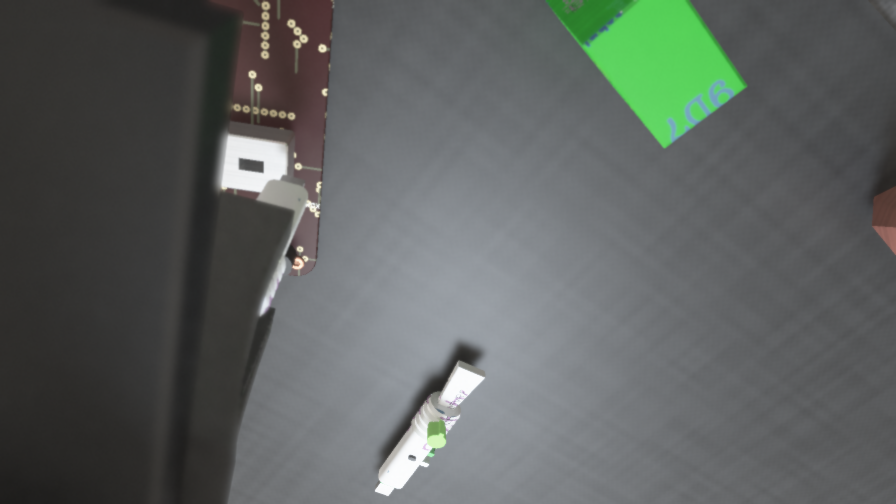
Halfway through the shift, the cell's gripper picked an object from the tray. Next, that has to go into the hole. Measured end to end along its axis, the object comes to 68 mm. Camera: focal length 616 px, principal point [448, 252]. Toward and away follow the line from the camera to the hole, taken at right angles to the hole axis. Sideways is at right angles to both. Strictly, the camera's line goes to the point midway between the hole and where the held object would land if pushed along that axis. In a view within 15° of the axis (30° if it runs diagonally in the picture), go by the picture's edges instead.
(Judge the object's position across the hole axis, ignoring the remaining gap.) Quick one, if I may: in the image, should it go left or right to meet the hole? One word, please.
left
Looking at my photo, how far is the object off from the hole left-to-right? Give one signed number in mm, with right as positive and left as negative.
+10.7 mm
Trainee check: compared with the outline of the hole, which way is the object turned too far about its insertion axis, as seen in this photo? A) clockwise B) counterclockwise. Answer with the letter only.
A
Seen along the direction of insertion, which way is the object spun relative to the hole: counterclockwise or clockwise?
It's spun clockwise.
